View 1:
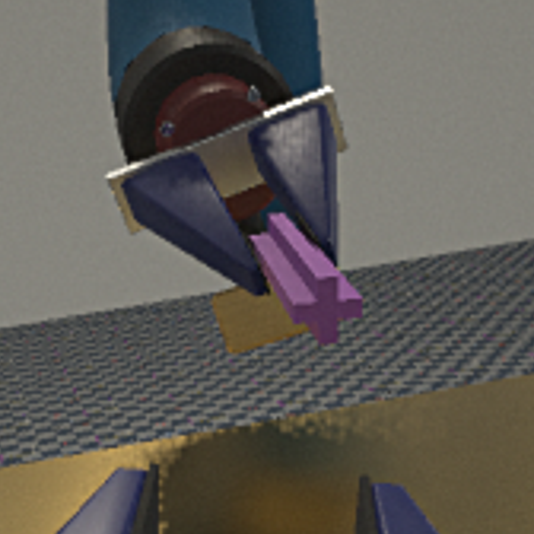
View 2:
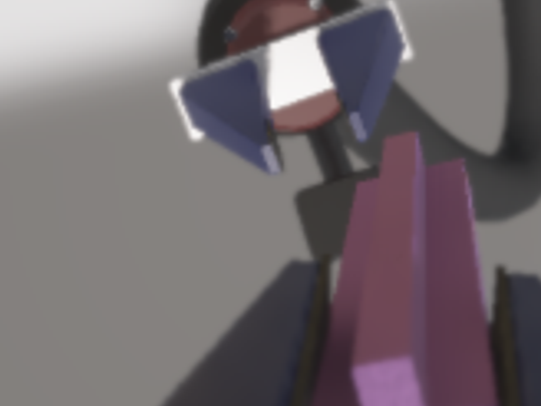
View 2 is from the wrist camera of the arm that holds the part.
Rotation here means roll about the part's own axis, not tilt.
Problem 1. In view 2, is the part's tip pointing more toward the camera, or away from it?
Away
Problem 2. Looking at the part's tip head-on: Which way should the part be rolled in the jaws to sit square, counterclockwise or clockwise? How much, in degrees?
16.4° counterclockwise
